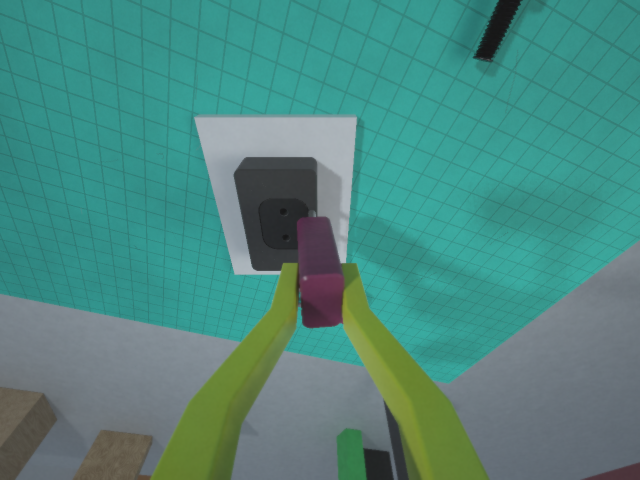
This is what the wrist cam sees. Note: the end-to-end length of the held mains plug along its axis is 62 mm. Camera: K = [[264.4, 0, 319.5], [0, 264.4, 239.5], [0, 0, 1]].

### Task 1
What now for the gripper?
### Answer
Swing the held mains plug's rear end 5° left, pivoting on its tip. Move the held mains plug 16.6 mm left and 3.0 mm to the far side. Then push it straight in.
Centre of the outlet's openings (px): (284, 225)
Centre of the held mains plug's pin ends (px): (312, 226)
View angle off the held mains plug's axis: 33°
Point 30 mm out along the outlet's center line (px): (278, 256)
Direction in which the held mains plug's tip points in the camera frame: [-0.09, -0.58, 0.81]
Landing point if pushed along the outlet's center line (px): (312, 224)
